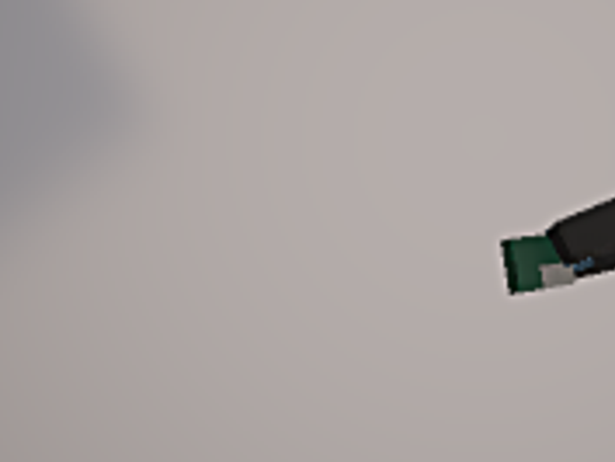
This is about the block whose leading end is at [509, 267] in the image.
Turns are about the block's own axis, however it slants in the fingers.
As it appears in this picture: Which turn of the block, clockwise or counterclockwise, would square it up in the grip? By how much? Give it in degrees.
20° counterclockwise

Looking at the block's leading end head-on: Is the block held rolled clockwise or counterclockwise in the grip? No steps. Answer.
Clockwise

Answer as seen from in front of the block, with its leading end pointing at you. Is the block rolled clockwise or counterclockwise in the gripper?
Clockwise
